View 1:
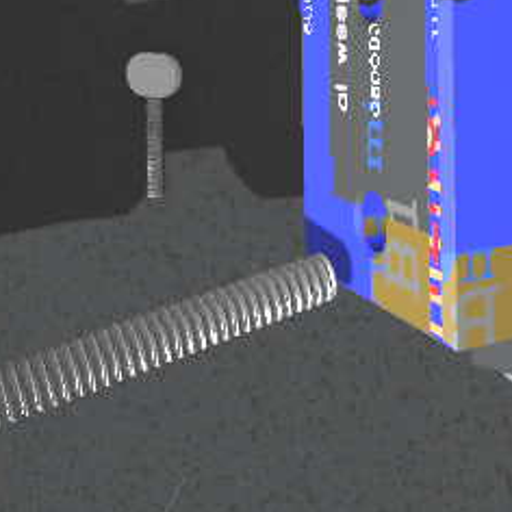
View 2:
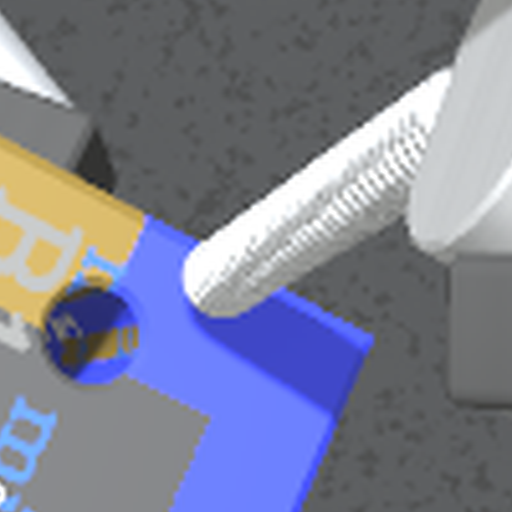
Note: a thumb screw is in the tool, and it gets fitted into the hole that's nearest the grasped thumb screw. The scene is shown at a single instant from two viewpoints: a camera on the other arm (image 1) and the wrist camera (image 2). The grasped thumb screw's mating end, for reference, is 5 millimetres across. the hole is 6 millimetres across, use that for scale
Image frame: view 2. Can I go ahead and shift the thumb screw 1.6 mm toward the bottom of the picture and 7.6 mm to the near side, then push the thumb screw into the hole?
Not yet. Tilt the thumb screw's tail end 9° toward the bottom of the picture and 3° to the near side, pivoting on its tip. Then make that move, and slide it straight in.
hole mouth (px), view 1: [369, 222]
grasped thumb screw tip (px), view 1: [326, 275]
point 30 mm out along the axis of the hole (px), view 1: [36, 272]
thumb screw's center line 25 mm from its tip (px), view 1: [70, 369]
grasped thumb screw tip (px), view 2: [218, 281]
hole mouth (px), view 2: [95, 334]
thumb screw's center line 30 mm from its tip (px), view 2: [442, 131]
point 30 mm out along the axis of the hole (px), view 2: [285, 296]
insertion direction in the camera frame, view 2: [-0.42, 0.10, 0.90]
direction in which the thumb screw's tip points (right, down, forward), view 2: [-0.42, 0.25, 0.87]
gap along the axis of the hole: 2.5 mm
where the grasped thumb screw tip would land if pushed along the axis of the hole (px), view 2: [203, 284]
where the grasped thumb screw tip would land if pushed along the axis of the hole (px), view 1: [348, 271]

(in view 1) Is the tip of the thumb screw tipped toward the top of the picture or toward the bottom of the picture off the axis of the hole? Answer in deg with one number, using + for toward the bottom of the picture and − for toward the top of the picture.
-9

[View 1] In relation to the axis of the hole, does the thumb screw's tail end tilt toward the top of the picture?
no
